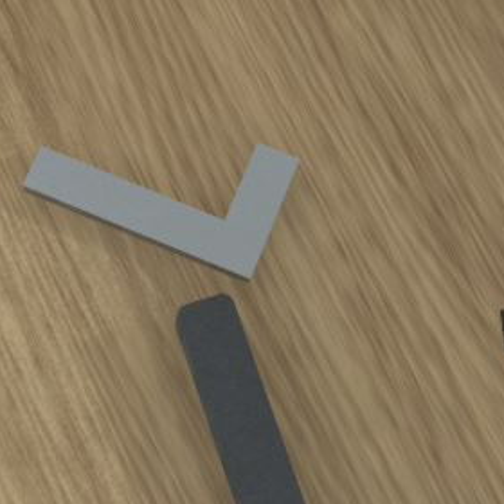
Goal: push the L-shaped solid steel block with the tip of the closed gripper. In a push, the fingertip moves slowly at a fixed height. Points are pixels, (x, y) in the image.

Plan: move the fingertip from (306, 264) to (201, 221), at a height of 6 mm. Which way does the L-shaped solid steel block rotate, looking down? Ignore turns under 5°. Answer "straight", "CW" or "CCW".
straight
